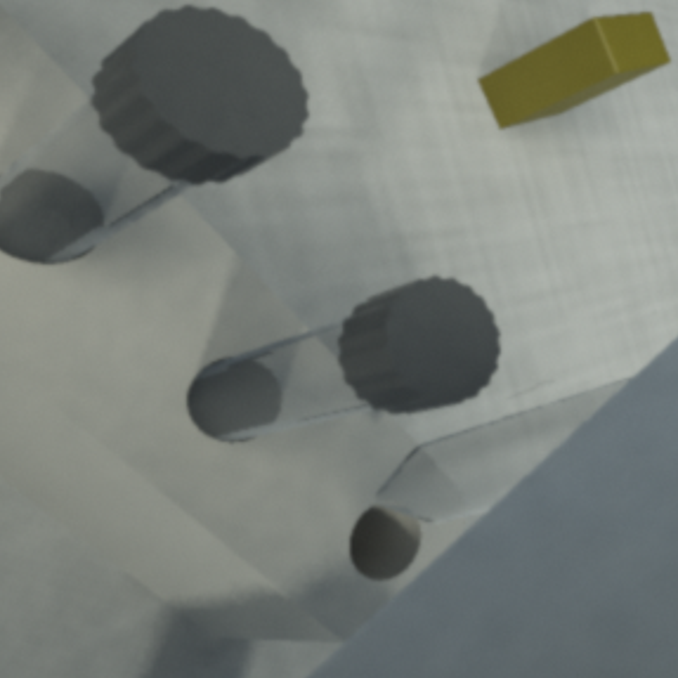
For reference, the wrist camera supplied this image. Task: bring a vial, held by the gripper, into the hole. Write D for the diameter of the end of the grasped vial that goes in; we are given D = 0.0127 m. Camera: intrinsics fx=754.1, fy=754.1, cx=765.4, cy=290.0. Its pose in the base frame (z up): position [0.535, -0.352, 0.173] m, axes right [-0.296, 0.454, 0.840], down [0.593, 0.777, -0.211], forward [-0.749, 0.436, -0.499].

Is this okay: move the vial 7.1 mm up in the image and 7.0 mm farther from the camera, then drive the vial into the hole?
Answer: No. That move goes the wrong way. Swing the vial's back end 6.9° down in the image and 6.9° closer to the camera, pivoting on its tip. Move the vial 7.1 mm down in the image and 7.0 mm farther from the camera. Then push it straight in.

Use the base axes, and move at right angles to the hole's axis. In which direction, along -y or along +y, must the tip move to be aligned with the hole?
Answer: +y

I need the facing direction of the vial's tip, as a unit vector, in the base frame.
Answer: [0.17, 0.00, -0.99]

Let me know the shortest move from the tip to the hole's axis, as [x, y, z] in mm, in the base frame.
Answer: [0.3, 10.0, 0.0]

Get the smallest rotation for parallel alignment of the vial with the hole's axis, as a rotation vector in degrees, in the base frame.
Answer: [0, 10, 0]

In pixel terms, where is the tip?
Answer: [384, 496]

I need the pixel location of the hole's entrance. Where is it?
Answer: [386, 540]

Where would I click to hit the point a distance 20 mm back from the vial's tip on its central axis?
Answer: [475, 470]

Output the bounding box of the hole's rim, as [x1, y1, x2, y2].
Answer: [349, 500, 420, 580]

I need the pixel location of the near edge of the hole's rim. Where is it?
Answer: [349, 544]

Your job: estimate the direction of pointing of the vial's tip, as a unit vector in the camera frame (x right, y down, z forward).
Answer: [-0.88, 0.31, 0.36]

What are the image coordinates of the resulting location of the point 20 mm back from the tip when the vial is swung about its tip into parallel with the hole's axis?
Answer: [462, 486]

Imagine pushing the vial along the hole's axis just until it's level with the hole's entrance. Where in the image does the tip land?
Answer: [348, 501]
